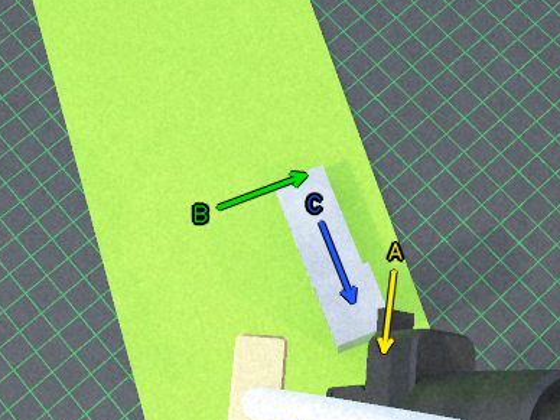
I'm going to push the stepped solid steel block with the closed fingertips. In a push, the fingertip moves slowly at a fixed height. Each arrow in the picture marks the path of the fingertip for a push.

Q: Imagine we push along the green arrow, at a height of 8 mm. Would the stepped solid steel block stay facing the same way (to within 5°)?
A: No
